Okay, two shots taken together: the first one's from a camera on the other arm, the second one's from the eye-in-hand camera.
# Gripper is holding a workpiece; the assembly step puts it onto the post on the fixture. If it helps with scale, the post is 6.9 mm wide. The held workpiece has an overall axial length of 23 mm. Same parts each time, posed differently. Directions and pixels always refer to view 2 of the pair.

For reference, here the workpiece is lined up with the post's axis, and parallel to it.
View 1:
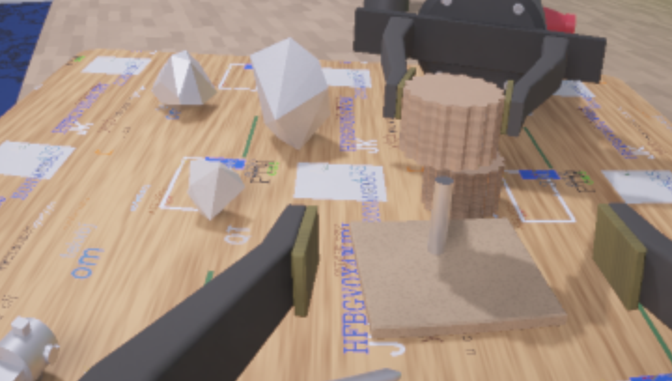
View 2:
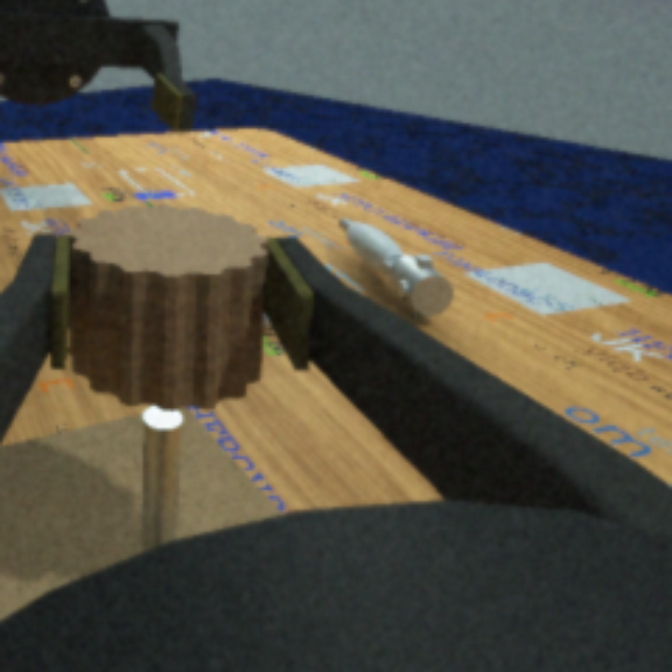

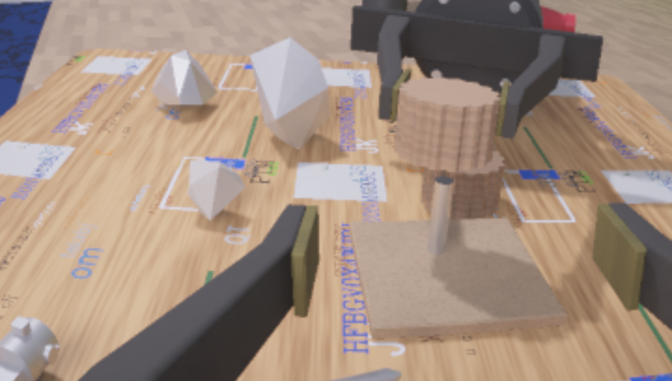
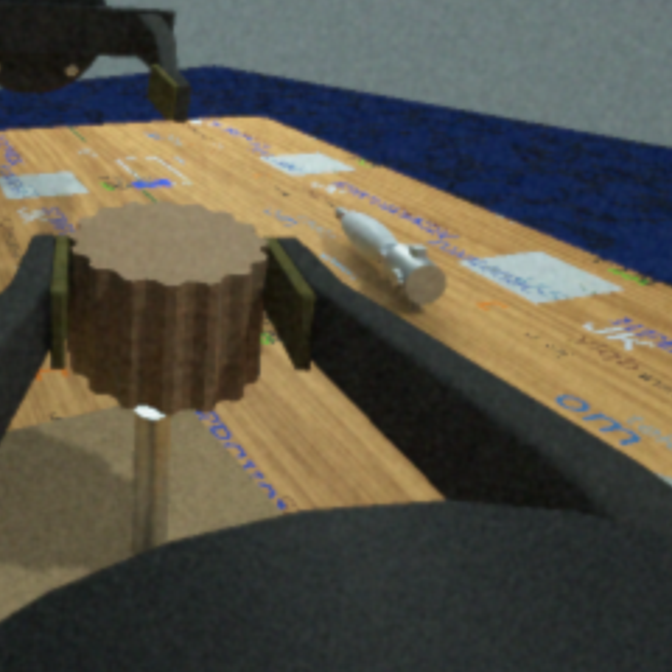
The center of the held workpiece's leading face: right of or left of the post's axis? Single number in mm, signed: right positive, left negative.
1.6

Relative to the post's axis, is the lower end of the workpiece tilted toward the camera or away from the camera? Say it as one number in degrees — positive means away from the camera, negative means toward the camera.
3
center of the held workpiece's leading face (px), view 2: (163, 353)
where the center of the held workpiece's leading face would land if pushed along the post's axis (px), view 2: (161, 407)

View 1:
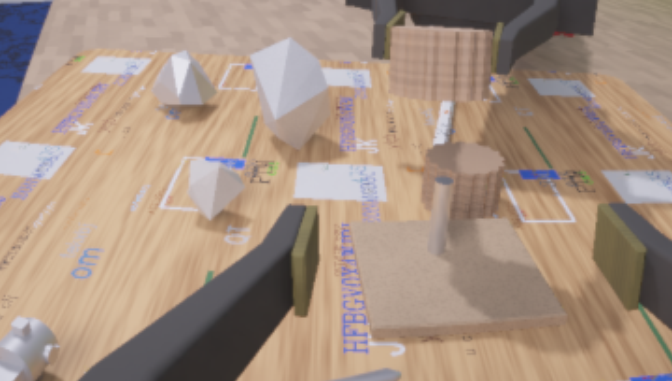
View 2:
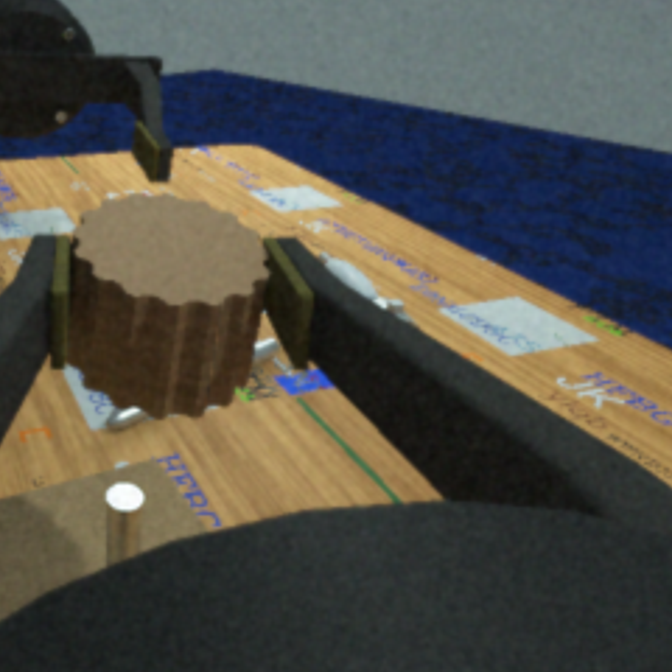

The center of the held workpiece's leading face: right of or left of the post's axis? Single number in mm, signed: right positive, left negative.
5.3

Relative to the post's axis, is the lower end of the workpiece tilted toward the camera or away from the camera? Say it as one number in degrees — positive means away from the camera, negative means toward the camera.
11
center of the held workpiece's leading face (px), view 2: (156, 346)
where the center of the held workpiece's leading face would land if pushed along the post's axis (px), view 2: (152, 500)

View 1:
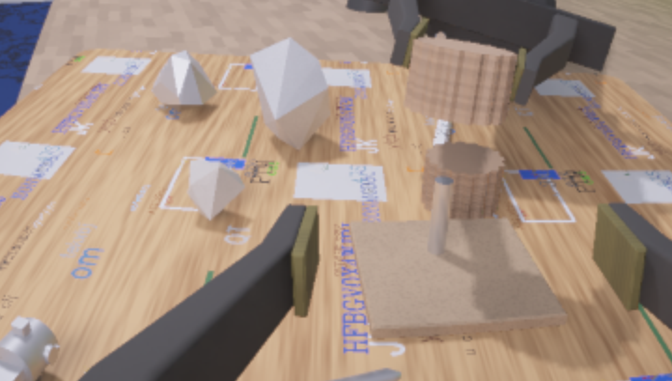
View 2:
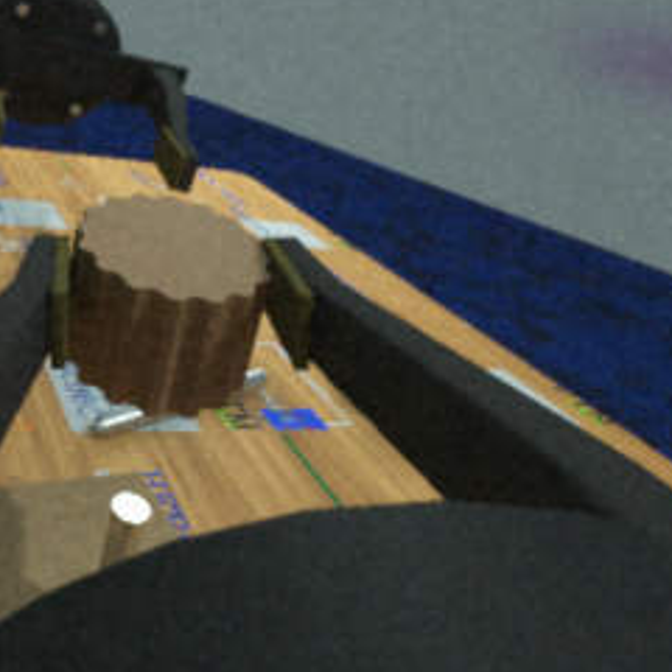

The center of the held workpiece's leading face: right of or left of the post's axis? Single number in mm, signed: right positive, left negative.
-2.6

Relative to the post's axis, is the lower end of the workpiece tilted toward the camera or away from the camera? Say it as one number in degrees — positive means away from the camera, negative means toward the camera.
10
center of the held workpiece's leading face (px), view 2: (151, 347)
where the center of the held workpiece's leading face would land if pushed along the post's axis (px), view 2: (121, 485)
